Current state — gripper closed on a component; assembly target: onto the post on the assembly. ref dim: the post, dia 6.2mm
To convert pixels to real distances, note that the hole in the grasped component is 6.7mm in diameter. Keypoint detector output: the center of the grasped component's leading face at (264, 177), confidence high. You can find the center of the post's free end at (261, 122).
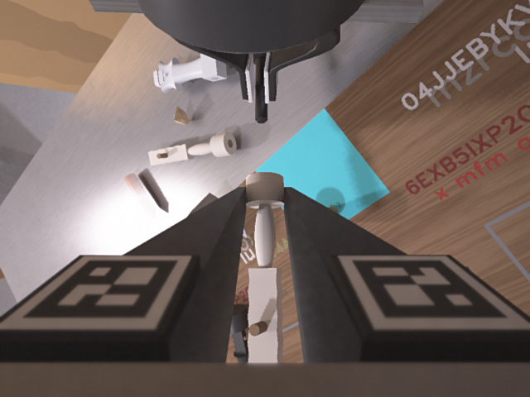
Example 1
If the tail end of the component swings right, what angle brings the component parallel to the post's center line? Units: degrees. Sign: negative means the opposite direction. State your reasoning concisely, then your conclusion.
Leading end at (264, 177)
50 mm back along its center line: (265, 289)
If it were straight, that would be at (264, 288)
The difference has a component of 0.6 px right
At about 2.3 px/mm, that's 0.6 / 2.3 = 0.3 mm
Its tail end leans asin(0.3 / 50) = 0° that way
So: 0
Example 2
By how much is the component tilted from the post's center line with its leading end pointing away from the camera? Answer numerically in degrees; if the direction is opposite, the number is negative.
5
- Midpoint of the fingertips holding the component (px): (264, 198)
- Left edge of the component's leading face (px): (246, 177)
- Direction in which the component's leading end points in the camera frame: [-0.01, -0.97, 0.25]
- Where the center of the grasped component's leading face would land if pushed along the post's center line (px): (264, 122)
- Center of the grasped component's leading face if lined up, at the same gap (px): (261, 177)
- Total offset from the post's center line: 1.7 mm
